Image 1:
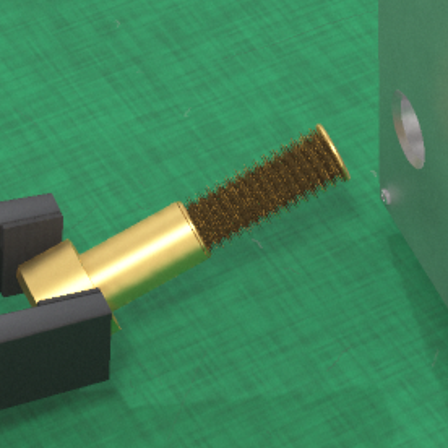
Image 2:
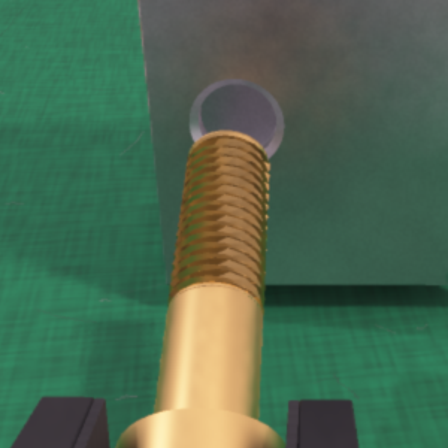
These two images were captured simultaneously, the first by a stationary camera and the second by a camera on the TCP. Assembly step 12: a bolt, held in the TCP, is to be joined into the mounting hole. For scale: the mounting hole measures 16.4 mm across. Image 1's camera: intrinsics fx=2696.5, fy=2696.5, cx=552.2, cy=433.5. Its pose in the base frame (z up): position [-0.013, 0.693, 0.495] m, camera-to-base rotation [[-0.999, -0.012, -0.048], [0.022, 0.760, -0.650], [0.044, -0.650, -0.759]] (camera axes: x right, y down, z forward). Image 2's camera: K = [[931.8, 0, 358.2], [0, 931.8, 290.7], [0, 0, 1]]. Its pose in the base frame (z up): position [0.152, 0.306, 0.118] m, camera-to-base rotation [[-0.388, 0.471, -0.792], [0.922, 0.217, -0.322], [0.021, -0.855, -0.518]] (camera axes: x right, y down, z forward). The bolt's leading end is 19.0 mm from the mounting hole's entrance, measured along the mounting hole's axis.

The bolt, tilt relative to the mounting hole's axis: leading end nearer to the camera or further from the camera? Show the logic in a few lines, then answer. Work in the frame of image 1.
If it were straight, the bolt would be seen about 74° from end-on
It's seen about 86° from end-on
Its rear end leans 86 - 74 = 12° further from the camera, so its leading end points nearer to the camera
Final answer: nearer

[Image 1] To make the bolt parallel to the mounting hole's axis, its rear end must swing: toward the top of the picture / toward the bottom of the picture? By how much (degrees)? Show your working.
Leading end at [335, 151]
50 mm back along its center line: [151, 252]
If it were straight, that would be at [137, 209]
The difference has a component of 45.8 px toward the bottom of the picture
At about 4.27 px/mm, that's 45.8 / 4.27 = 10.7 mm
Its rear end leans asin(10.7 / 50) = 12° that way, so its leading end points toward the top of the picture
Final answer: up, 12°

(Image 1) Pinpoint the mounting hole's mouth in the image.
[407, 129]

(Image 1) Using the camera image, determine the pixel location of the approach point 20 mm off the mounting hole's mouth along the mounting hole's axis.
[331, 152]

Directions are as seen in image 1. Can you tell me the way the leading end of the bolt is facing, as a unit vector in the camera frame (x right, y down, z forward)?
[0.87, -0.49, 0.08]

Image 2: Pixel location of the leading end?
[228, 160]

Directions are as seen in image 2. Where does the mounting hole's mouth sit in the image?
[236, 124]

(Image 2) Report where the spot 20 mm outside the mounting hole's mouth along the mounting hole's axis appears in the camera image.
[228, 163]

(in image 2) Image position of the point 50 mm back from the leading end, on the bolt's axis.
[210, 371]

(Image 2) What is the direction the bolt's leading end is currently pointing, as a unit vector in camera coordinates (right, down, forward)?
[-0.04, -0.75, 0.66]

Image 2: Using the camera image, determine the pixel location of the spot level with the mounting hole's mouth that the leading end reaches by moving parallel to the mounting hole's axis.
[236, 124]

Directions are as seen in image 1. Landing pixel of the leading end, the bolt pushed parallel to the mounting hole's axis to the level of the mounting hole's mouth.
[407, 129]

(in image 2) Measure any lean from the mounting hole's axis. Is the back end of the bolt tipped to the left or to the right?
right

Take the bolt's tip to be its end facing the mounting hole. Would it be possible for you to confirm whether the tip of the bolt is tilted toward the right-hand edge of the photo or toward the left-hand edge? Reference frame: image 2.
It is tilted toward the left-hand edge.
